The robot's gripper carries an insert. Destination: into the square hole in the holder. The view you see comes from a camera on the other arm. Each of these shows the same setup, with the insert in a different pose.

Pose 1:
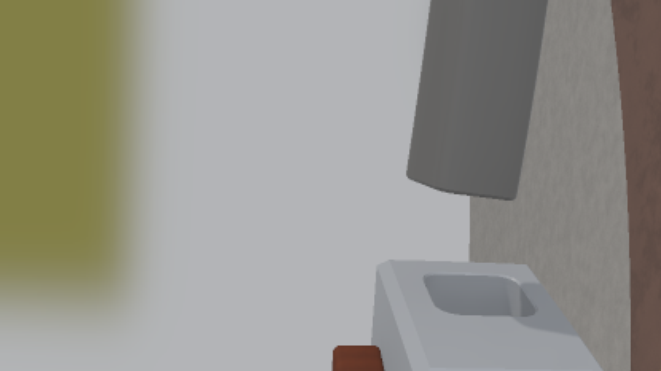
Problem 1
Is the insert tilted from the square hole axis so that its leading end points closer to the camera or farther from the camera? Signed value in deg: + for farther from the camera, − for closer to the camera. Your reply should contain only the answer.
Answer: -10
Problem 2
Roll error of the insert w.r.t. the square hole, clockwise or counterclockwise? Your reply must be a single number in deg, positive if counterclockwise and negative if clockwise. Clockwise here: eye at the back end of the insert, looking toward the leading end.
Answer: 15
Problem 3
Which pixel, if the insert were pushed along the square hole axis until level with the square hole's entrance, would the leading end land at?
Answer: (450, 284)

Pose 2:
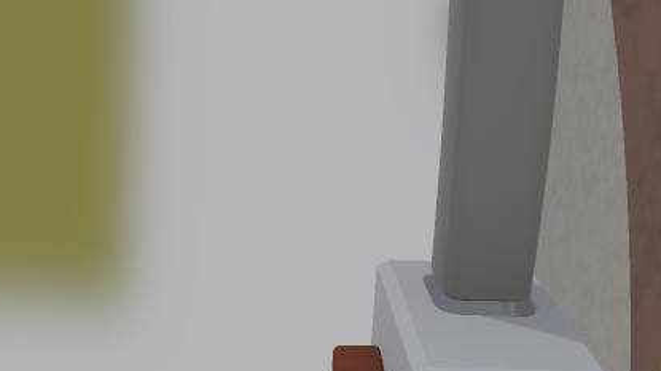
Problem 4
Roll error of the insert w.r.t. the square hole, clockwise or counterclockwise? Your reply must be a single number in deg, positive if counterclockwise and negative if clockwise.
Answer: 0
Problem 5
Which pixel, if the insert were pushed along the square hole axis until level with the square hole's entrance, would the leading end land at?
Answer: (478, 291)

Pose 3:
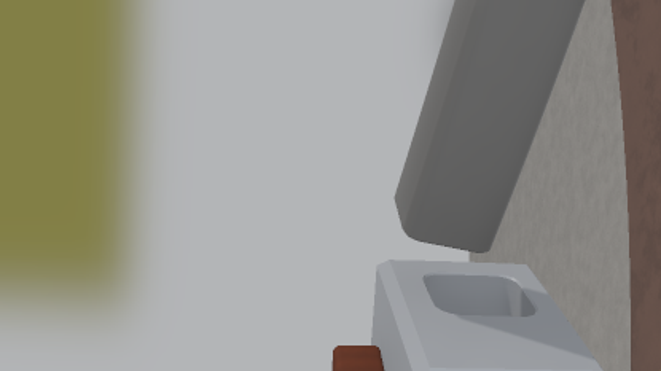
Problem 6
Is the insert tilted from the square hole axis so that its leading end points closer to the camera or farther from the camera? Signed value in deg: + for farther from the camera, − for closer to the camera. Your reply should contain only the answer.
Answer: 9
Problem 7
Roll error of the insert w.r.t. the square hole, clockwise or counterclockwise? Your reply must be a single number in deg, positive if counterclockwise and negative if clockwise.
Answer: 1
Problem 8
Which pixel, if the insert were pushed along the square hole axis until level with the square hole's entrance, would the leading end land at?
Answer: (434, 287)

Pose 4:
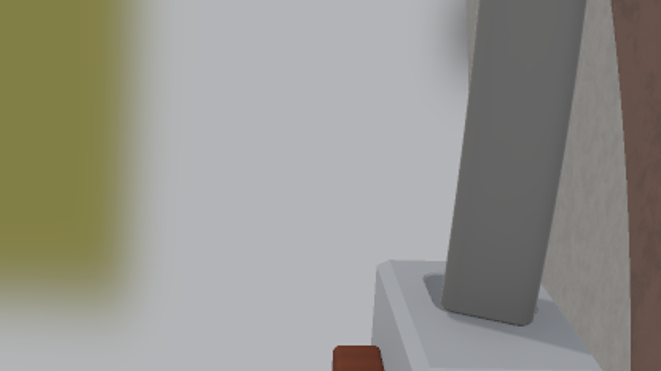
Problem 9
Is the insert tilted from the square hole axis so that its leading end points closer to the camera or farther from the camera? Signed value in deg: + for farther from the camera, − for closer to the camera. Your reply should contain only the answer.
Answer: -1
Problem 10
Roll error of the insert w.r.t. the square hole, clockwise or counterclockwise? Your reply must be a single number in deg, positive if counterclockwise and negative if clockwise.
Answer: -19
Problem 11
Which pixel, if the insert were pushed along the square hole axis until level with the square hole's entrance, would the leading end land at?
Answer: (488, 306)

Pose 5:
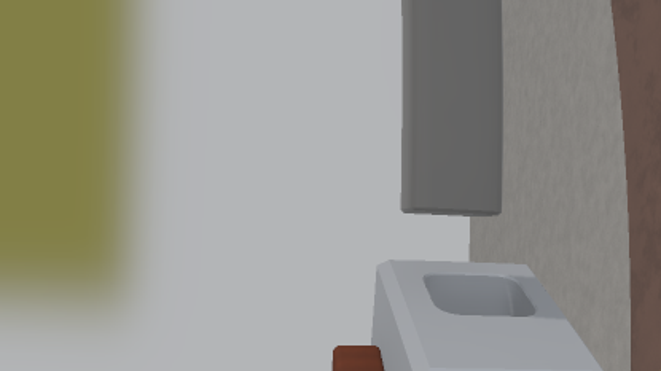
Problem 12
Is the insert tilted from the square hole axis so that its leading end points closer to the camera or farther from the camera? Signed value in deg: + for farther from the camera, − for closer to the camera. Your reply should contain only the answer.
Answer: -20
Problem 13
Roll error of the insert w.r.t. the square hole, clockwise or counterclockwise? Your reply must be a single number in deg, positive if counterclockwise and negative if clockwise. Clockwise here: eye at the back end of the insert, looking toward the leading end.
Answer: 0
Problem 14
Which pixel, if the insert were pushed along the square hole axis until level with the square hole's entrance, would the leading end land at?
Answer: (443, 280)

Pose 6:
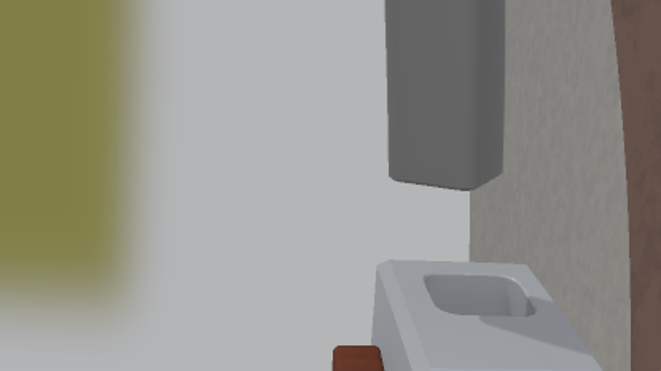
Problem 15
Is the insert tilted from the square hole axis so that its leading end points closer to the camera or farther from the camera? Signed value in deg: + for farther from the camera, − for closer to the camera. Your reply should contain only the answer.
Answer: -1
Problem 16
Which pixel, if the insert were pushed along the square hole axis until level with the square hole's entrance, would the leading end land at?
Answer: (435, 292)

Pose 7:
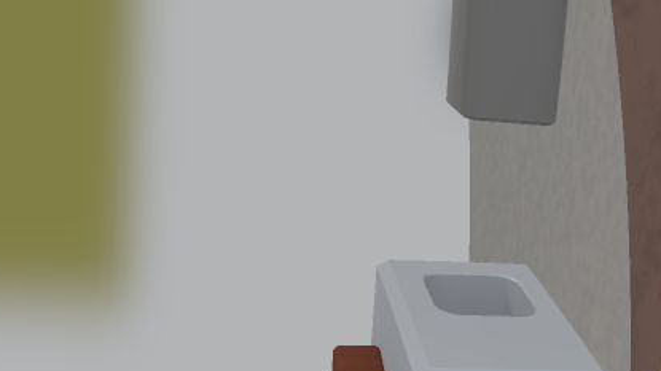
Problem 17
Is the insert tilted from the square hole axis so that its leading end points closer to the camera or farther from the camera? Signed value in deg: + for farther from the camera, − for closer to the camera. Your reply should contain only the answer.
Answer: 0
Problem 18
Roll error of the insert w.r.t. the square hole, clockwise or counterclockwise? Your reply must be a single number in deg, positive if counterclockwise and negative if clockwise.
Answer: 0
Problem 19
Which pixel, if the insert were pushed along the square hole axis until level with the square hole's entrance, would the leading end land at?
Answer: (479, 293)

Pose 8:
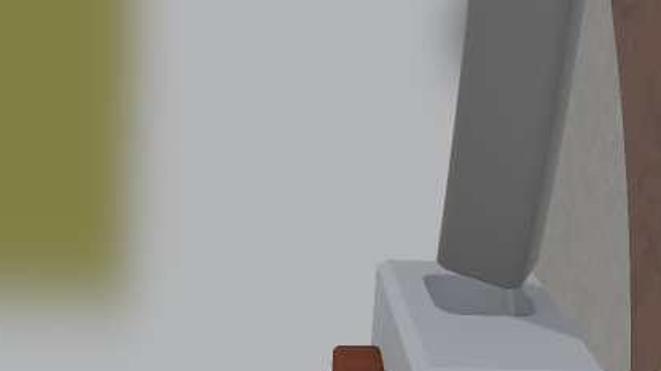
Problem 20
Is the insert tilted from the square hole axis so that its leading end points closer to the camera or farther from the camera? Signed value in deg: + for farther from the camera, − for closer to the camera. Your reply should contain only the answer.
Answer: 7
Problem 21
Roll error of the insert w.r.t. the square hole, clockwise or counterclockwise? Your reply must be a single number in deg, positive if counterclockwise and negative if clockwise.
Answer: -32
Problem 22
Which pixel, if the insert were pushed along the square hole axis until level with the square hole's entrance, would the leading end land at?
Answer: (484, 289)
